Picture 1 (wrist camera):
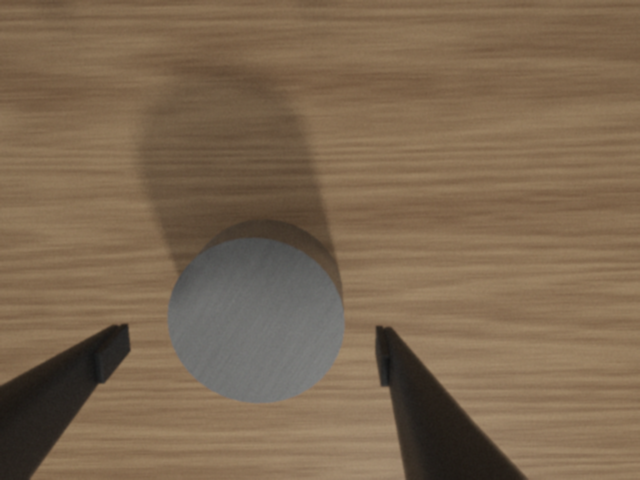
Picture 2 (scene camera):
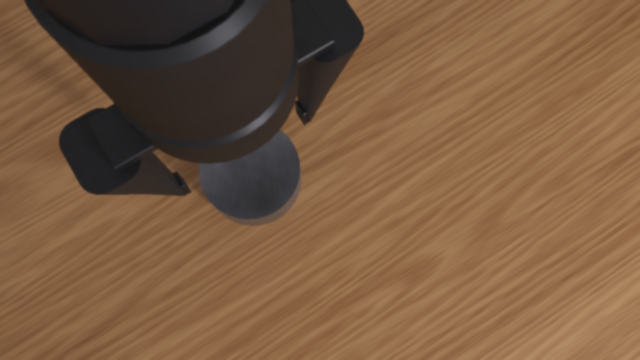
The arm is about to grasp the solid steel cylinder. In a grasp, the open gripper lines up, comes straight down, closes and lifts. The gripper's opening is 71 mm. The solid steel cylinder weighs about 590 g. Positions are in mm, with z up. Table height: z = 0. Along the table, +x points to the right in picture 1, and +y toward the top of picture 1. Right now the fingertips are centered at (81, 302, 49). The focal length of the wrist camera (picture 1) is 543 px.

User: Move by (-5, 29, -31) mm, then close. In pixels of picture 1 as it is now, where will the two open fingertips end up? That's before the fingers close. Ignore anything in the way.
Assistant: (140, 216) and (353, 217)

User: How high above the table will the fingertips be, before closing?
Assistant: 18 mm

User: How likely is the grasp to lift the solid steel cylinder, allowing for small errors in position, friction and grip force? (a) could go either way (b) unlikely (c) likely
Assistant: b

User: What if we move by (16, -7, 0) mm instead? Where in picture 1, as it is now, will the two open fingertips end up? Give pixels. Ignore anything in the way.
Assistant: (185, 361) and (428, 363)

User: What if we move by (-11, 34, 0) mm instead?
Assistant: (81, 222) and (339, 223)

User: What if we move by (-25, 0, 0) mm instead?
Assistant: (46, 336) and (289, 338)

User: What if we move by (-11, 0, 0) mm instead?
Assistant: (91, 336) and (335, 338)

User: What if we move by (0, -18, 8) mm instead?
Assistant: (127, 407) and (377, 410)

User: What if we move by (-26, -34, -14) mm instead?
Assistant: (76, 415) and (289, 417)
